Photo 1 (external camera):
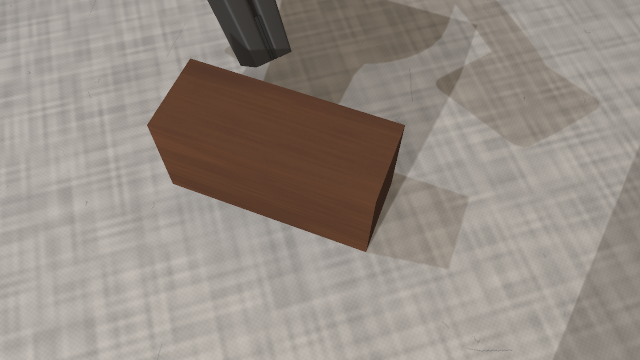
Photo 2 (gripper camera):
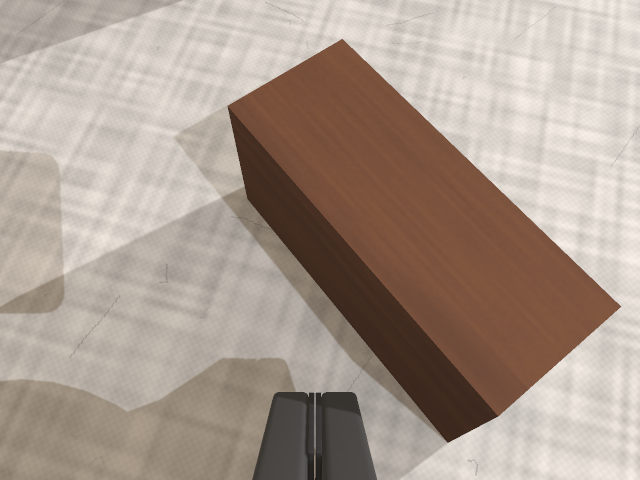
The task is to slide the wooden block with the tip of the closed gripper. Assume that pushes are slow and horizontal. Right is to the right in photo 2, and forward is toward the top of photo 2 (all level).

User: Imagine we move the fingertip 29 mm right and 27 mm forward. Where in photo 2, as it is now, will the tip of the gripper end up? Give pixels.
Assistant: [456, 308]

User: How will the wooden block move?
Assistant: It slides, and turns counterclockwise by about 30° (seen from above).
